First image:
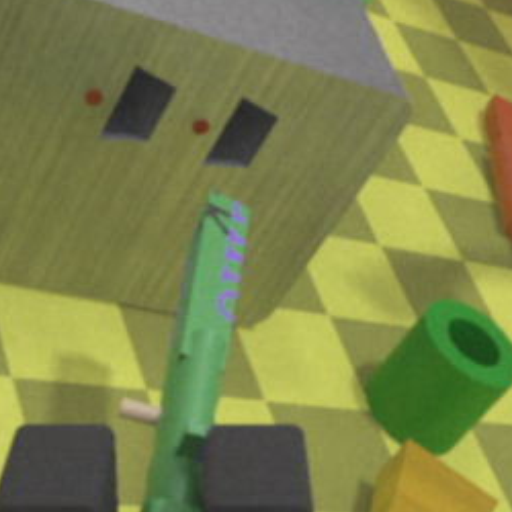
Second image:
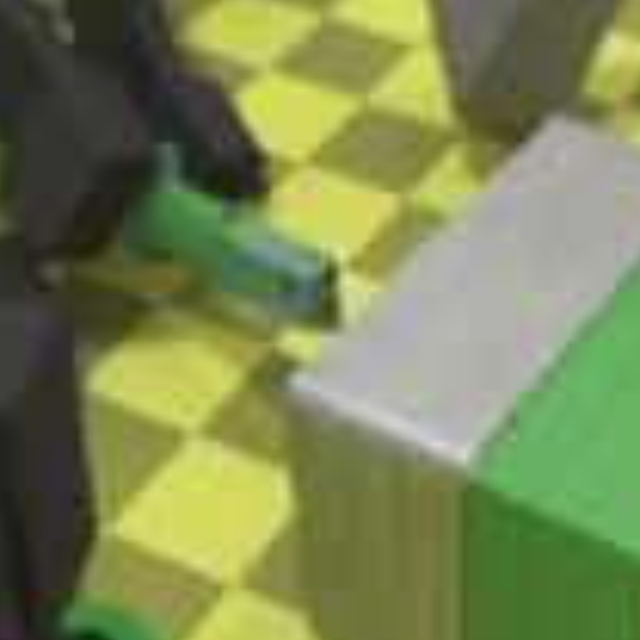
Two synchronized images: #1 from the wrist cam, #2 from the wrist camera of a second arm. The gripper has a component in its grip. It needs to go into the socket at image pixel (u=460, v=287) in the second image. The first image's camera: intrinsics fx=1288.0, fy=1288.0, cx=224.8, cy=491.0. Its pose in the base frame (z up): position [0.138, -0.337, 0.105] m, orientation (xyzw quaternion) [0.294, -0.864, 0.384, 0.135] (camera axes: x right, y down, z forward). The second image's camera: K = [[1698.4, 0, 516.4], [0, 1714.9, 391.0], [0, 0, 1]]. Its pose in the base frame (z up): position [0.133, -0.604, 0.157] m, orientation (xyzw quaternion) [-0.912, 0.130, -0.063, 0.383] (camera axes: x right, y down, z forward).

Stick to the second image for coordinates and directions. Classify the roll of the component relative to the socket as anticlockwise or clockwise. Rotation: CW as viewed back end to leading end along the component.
anticlockwise
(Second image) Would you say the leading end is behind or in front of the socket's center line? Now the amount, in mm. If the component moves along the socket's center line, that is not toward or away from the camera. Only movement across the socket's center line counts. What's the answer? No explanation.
3.9 mm in front
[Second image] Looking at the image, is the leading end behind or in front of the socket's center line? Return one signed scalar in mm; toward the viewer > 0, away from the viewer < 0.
+3.9
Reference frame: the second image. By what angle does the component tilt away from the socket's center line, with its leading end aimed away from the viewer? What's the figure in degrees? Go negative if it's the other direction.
-21.2
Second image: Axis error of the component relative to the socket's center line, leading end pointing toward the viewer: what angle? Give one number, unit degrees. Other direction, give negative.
+21.2
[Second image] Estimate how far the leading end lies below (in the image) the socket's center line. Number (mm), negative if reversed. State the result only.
+7.5
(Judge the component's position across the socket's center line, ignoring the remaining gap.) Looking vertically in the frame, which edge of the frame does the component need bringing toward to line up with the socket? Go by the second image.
The top edge
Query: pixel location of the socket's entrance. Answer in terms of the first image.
(139, 109)
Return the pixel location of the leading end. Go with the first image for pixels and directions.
(220, 220)
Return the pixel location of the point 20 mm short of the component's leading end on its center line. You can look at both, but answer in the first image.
(195, 367)
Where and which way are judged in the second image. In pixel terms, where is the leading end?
(323, 301)
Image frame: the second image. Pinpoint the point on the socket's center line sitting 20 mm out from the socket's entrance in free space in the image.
(316, 227)
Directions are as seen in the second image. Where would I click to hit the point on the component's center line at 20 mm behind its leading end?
(228, 250)
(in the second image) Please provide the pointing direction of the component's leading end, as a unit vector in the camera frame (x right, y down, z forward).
[0.66, 0.35, -0.67]
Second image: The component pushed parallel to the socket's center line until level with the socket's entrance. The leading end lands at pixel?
(421, 343)
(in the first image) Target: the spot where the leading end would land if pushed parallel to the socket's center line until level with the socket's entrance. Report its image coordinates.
(194, 141)
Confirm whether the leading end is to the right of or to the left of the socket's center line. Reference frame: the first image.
right
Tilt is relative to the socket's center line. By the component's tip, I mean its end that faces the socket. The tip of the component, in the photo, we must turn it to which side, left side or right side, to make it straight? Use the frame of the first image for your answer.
left
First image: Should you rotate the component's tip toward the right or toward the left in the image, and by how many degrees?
Toward the left, 21.3°
